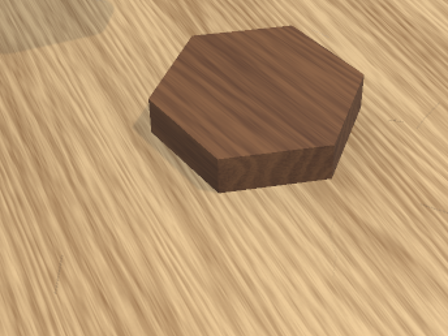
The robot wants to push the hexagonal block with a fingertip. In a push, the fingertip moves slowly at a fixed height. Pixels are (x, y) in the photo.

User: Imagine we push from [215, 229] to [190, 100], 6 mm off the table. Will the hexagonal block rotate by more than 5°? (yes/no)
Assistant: yes
